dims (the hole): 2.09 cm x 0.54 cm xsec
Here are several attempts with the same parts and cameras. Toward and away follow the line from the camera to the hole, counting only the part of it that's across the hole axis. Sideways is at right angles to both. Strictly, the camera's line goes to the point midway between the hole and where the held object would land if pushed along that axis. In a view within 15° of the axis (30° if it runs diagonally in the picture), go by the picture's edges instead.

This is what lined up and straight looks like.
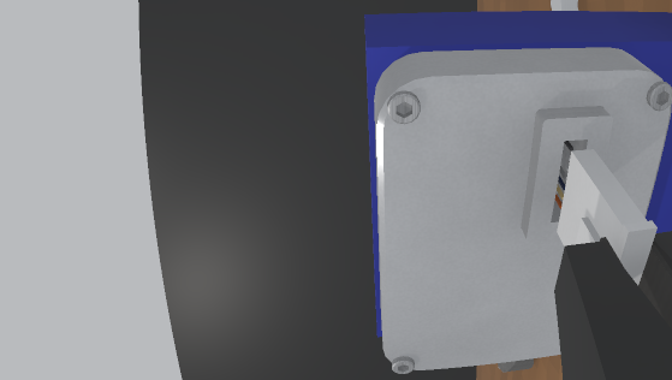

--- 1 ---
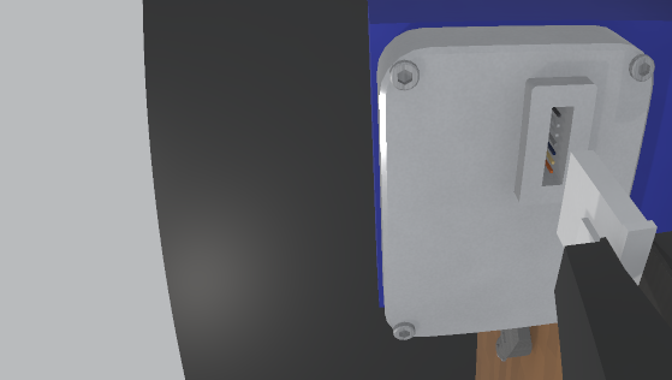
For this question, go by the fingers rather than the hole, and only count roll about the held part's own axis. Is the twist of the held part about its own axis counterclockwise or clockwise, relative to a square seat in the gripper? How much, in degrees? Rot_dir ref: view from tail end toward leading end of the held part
0.0°
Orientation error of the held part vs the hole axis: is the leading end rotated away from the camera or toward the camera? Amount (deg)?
Away, 0.1°
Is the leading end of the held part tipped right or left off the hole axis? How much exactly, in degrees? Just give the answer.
Left, 0.3°
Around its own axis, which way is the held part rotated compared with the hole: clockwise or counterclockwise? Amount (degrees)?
0.0°
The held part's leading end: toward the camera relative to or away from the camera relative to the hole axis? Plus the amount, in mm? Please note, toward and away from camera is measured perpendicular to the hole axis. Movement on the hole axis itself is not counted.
Away, 1.3 mm
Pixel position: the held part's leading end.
[574, 192]
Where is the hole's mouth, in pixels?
[557, 147]
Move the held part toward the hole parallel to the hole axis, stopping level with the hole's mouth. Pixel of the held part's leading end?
[551, 157]
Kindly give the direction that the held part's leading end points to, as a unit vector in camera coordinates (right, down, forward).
[-0.03, -0.39, 0.92]

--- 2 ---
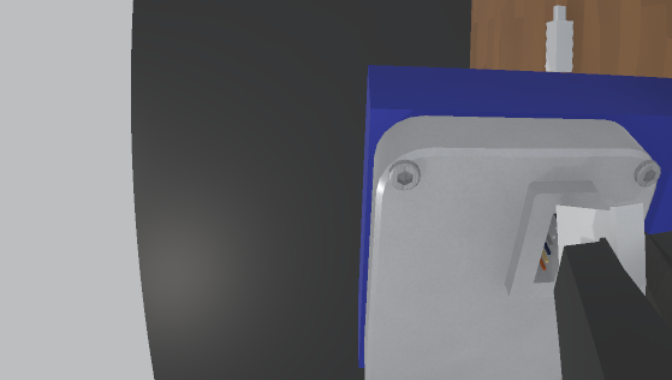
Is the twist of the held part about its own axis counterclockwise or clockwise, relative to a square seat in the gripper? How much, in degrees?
Counterclockwise, 1.3°
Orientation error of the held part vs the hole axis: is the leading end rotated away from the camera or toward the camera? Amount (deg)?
Away, 28.2°
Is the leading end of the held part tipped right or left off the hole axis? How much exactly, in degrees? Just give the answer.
Left, 16.7°
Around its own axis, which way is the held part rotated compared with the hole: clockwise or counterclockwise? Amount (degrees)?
Counterclockwise, 5.0°
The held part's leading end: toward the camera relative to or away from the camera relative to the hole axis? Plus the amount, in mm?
Toward, 4.0 mm
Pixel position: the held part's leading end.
[568, 250]
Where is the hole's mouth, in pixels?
[553, 249]
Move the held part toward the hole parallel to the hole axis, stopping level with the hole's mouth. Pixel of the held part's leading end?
[559, 232]
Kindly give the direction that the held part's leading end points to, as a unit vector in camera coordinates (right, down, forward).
[-0.04, 0.15, 0.99]

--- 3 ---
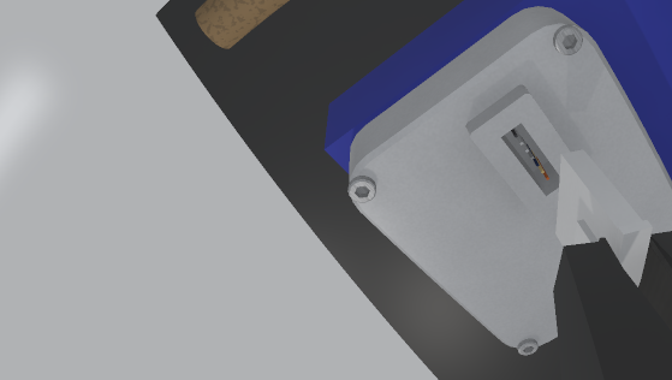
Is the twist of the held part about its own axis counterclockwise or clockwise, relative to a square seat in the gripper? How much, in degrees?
Counterclockwise, 5.5°
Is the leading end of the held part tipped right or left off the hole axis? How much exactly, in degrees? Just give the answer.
Left, 2.7°
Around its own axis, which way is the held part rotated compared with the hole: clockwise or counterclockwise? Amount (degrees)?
Clockwise, 31.9°
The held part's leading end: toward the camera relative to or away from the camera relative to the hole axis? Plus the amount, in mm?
Away, 3.1 mm
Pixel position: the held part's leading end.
[568, 192]
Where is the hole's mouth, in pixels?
[534, 161]
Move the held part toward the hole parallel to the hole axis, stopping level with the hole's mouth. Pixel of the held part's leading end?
[551, 163]
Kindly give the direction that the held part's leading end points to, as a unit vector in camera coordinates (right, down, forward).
[-0.08, -0.39, 0.92]

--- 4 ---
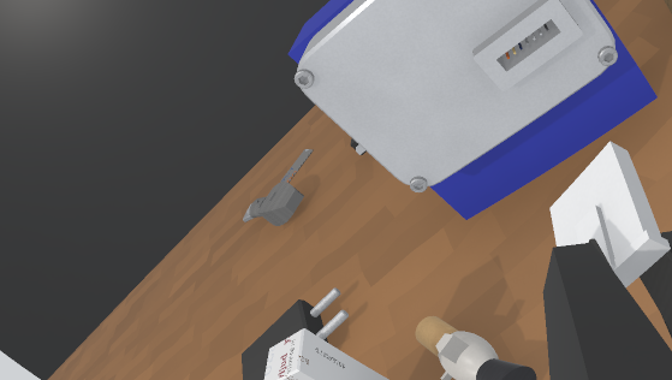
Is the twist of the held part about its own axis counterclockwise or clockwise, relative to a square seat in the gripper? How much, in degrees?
Clockwise, 27.3°
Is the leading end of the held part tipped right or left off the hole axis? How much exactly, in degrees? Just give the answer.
Right, 2.0°
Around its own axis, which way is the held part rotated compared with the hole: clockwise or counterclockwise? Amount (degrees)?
Counterclockwise, 20.7°
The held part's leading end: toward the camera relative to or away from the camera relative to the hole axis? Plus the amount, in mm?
Away, 3.8 mm
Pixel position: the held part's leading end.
[587, 179]
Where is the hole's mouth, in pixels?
[528, 45]
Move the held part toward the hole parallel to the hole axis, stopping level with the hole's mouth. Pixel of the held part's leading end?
[539, 53]
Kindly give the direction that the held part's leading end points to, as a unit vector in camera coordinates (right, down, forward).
[0.13, -0.52, 0.85]

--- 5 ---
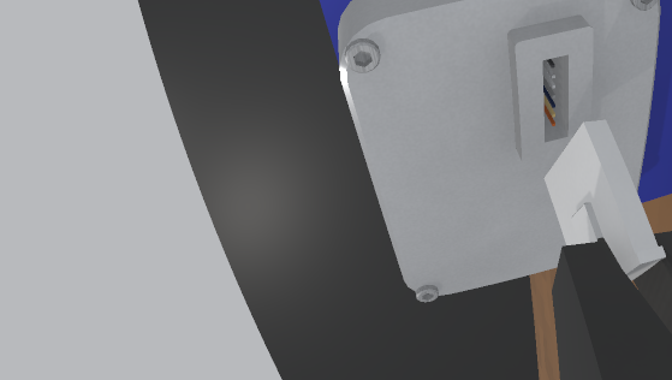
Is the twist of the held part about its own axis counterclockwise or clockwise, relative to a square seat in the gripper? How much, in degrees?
Clockwise, 5.9°
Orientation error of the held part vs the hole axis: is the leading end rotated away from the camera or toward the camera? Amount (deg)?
Toward, 17.7°
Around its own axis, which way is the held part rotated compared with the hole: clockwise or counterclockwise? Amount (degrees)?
Clockwise, 15.6°
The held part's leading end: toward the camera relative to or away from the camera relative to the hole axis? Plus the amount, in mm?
Away, 5.0 mm
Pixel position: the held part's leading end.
[572, 149]
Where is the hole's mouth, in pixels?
[556, 101]
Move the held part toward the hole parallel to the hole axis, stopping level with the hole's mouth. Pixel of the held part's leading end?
[557, 121]
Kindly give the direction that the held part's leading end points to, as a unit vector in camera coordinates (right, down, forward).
[-0.15, -0.79, 0.59]

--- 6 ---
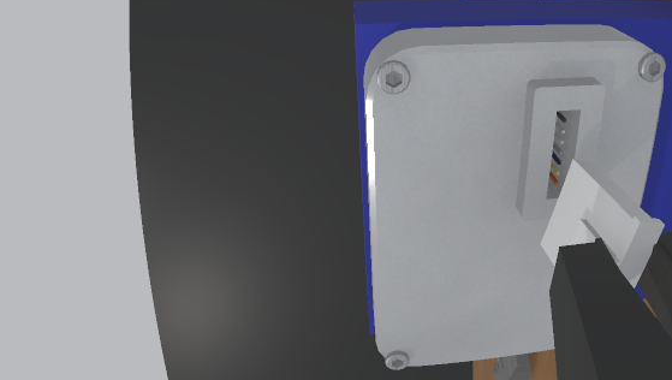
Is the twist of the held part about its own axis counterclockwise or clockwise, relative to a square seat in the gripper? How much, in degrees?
Clockwise, 14.7°
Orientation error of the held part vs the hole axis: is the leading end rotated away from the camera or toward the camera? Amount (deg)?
Away, 1.9°
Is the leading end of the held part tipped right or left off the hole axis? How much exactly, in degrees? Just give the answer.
Left, 3.4°
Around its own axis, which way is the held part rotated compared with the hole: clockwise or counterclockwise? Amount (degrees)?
Clockwise, 14.8°
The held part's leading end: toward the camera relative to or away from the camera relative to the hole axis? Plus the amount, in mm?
Away, 7.0 mm
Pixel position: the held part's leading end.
[566, 203]
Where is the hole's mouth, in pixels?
[563, 156]
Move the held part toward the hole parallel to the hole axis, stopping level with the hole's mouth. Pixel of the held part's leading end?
[558, 192]
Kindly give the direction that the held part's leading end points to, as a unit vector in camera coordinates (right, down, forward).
[-0.07, -0.29, 0.95]

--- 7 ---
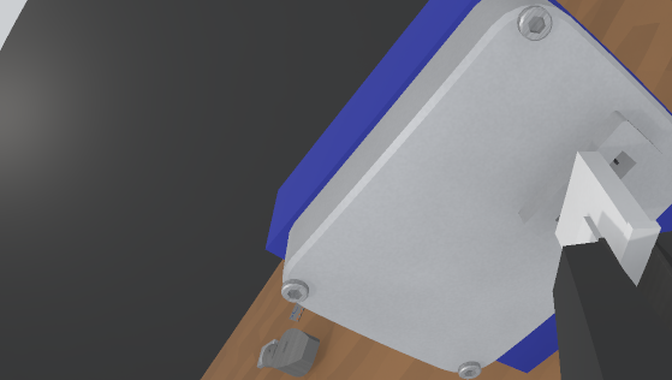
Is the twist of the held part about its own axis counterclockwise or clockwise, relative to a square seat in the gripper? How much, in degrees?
Clockwise, 5.4°
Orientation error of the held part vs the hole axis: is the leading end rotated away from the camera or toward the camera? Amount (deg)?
Away, 1.7°
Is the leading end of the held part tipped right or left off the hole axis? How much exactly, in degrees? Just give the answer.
Right, 0.6°
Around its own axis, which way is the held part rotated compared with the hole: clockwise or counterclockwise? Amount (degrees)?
Counterclockwise, 33.3°
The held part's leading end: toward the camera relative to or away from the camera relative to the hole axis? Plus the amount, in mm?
Toward, 3.2 mm
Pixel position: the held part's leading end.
[576, 193]
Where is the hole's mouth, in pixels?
[596, 191]
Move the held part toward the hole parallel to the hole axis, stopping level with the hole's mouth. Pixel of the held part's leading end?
[575, 192]
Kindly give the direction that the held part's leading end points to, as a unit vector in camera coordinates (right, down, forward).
[0.00, -0.38, 0.92]
